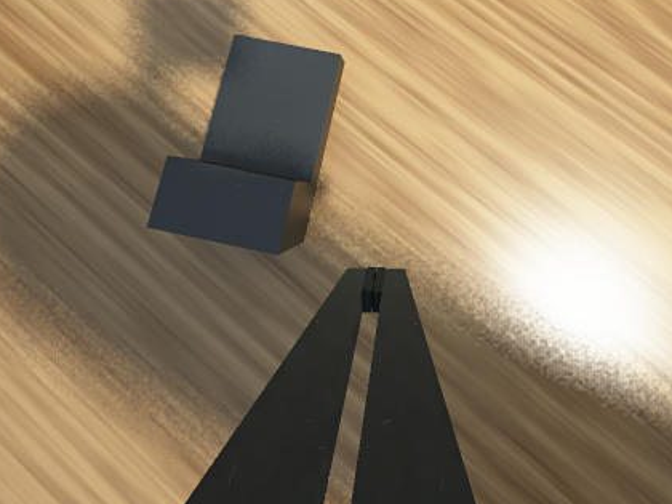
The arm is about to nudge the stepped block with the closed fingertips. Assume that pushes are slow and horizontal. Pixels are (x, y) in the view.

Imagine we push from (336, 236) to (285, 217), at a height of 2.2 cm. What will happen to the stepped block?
It slides, and turns clockwise by about 15° (seen from above).
